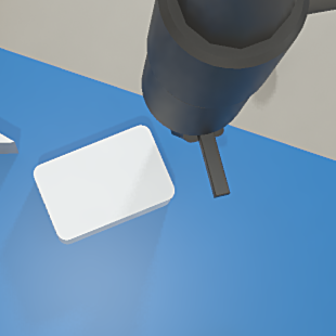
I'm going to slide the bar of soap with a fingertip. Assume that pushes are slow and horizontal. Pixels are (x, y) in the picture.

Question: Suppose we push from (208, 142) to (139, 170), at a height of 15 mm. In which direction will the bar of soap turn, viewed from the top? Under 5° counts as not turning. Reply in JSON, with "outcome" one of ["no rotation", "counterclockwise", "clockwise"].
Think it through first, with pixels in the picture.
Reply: In the picture, it goes mostly left.
The center of mass is at (103, 185).
The push's line passes through the center of mass.
Pushing left, through the center of mass, slides it with almost no turn.
Answer: {"outcome": "no rotation"}
